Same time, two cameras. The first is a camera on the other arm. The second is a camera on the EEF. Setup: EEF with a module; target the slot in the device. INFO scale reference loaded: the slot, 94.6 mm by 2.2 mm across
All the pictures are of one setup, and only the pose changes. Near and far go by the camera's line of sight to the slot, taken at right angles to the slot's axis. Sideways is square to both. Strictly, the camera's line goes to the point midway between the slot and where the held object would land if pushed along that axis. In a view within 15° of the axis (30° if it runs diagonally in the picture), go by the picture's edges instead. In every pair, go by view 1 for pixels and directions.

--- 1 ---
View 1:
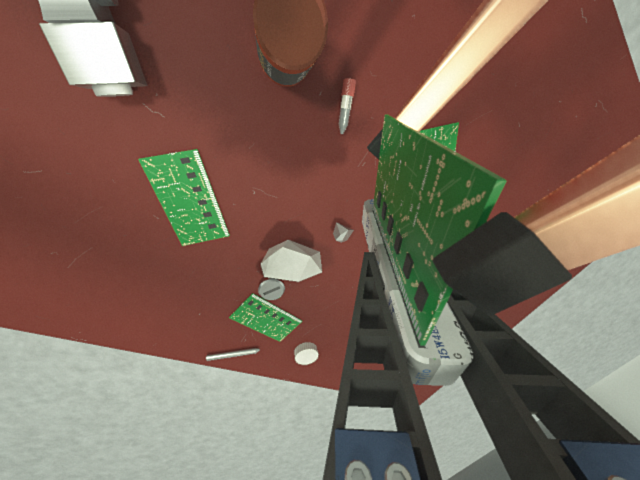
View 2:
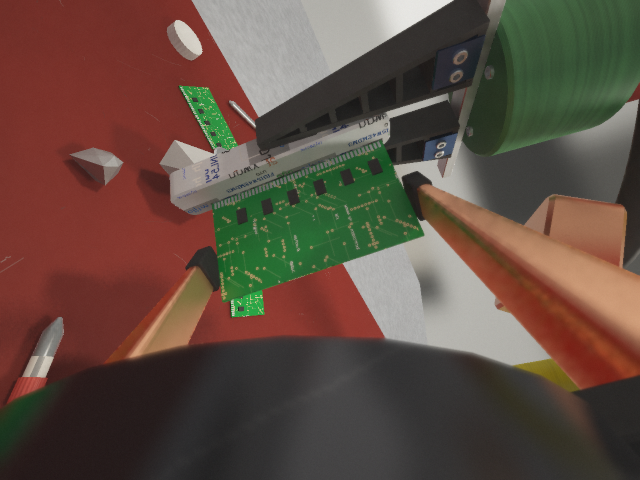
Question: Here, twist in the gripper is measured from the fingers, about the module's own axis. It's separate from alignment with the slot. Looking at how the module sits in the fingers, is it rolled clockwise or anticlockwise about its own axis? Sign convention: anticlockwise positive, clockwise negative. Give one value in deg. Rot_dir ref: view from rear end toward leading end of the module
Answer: 0.0

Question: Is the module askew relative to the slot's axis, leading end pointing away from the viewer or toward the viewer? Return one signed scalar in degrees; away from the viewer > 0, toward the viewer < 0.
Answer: 0.0
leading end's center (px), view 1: (389, 253)
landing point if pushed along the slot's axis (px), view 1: (389, 253)

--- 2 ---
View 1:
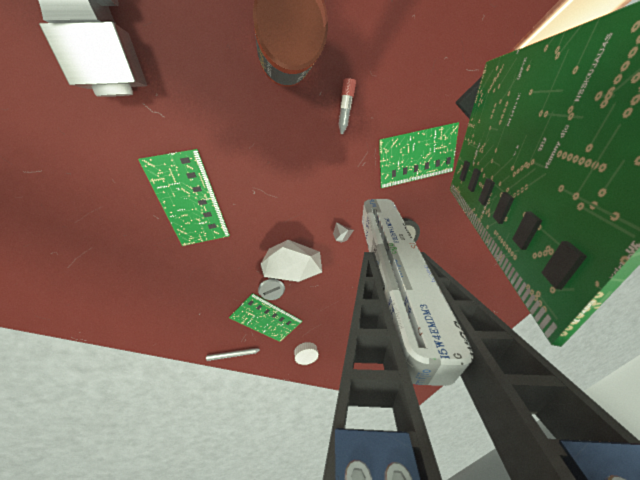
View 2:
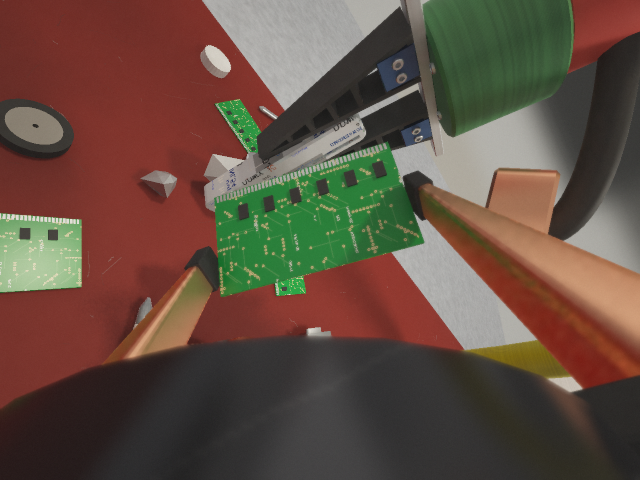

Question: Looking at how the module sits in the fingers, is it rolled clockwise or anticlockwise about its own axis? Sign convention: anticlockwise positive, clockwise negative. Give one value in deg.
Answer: 0.1

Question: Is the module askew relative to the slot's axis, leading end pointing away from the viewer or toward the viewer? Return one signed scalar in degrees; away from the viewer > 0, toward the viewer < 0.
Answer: -3.0
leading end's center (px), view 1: (479, 231)
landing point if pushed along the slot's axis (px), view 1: (458, 274)

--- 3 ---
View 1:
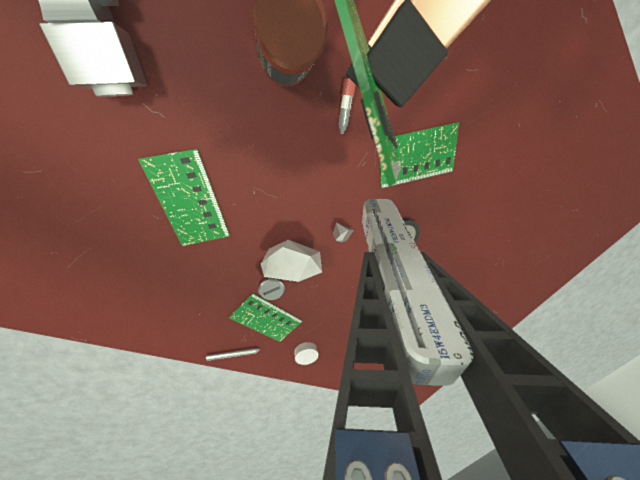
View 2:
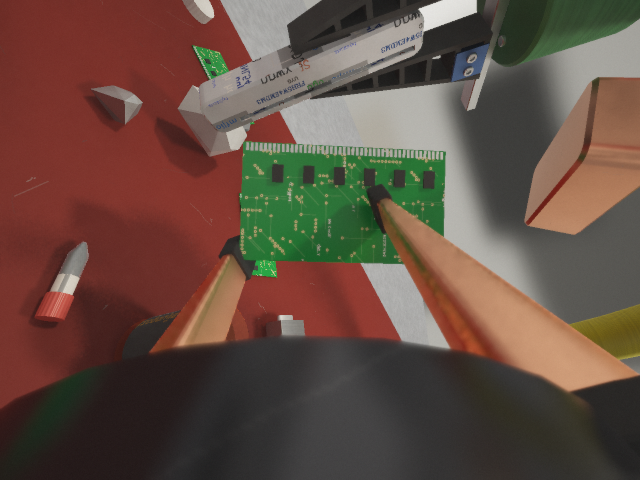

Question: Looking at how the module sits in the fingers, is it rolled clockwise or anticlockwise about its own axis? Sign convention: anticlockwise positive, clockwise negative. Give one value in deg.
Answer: -10.8

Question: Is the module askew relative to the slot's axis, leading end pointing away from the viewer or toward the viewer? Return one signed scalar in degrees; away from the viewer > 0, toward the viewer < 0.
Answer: -14.9
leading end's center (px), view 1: (398, 172)
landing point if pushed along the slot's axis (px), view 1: (383, 252)

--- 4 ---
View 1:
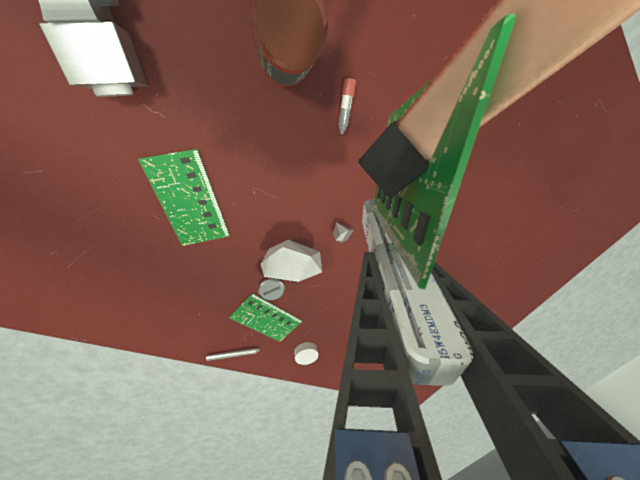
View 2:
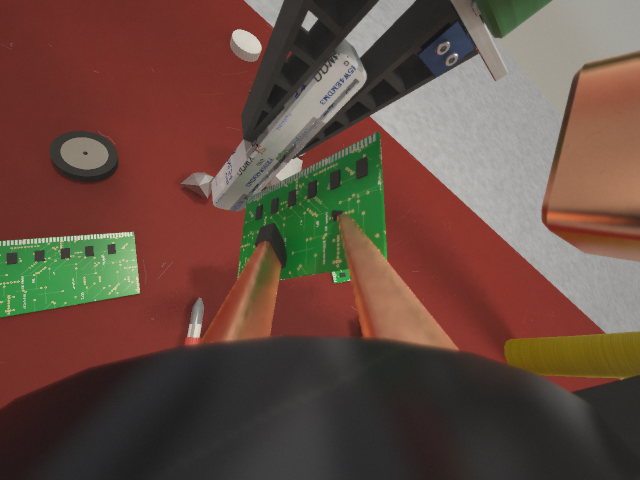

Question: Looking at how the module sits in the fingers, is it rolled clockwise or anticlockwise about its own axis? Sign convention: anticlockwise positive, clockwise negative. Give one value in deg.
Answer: 29.5

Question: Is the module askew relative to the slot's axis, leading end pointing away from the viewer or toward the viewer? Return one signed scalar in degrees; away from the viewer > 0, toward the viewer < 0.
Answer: -15.8
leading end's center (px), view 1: (387, 232)
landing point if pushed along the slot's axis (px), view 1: (383, 253)

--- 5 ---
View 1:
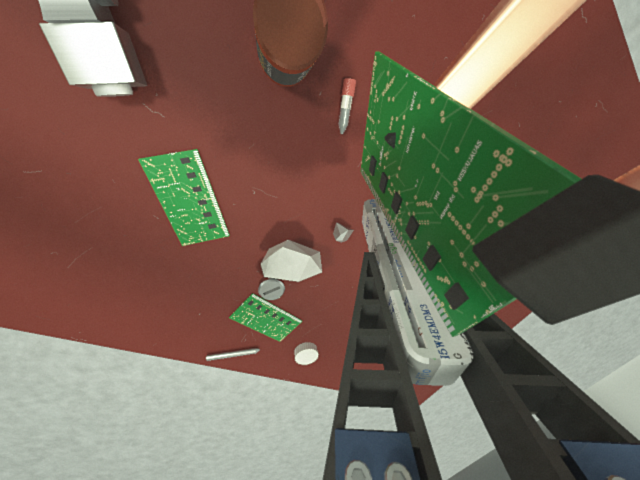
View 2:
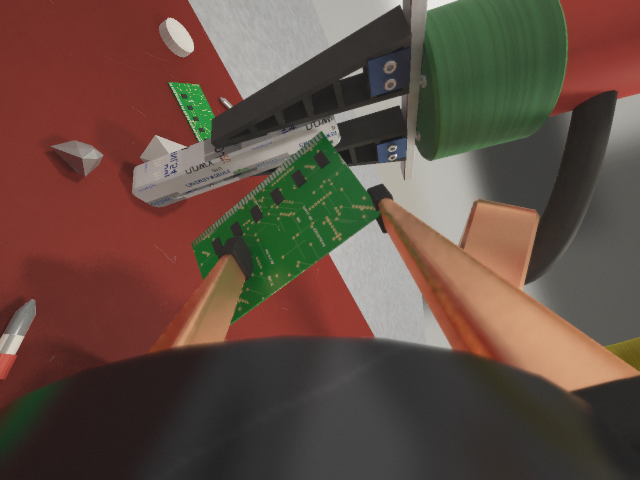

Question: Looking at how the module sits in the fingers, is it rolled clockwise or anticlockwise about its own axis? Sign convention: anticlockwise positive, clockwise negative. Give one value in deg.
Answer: 13.0

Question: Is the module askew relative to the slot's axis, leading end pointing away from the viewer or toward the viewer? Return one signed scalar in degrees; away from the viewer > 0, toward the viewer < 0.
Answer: 14.8
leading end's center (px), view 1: (394, 230)
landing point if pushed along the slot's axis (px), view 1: (389, 253)

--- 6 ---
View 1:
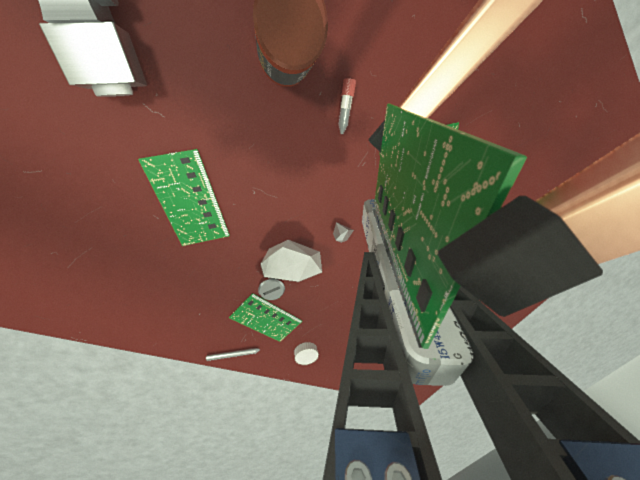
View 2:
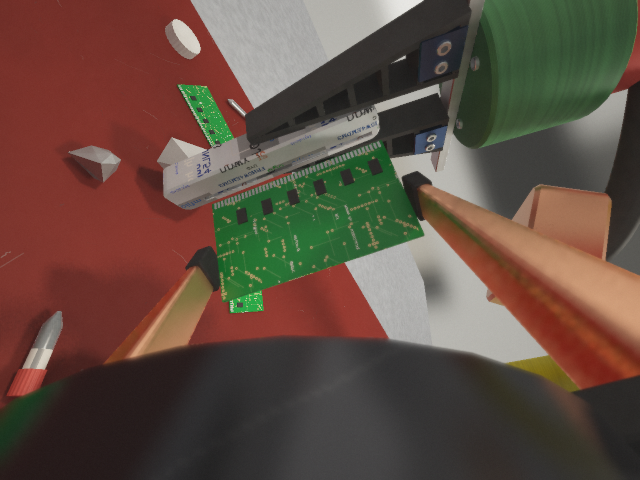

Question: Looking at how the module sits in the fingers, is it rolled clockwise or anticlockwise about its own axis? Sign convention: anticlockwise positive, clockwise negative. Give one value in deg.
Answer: 0.0

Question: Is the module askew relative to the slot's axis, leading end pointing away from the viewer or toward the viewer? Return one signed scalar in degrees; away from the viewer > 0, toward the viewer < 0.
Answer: 0.0
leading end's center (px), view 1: (390, 249)
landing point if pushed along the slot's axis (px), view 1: (389, 258)
